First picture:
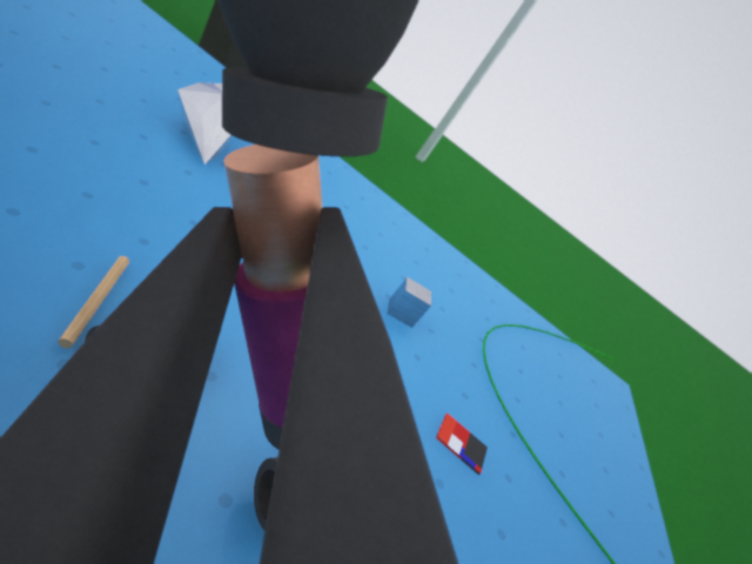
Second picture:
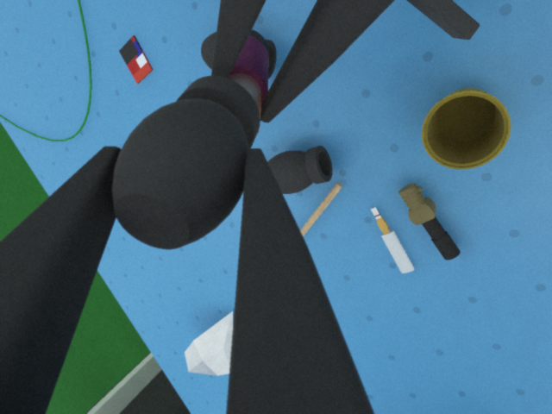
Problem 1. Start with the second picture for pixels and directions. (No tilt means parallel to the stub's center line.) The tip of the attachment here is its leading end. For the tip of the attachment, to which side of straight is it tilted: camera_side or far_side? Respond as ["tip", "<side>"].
["tip", "camera_side"]
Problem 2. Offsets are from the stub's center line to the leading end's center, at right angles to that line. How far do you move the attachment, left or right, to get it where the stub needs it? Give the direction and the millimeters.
5.3 mm right
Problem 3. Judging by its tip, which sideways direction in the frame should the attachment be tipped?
Left
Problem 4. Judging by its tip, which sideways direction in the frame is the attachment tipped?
Right
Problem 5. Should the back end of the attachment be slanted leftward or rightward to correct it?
It should be slanted rightward.
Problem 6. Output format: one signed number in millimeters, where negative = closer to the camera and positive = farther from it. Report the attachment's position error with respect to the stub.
-4.9
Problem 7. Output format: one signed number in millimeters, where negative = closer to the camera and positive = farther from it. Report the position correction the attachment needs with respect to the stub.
4.9
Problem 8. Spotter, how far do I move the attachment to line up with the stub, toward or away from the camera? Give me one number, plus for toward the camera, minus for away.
-4.9 mm
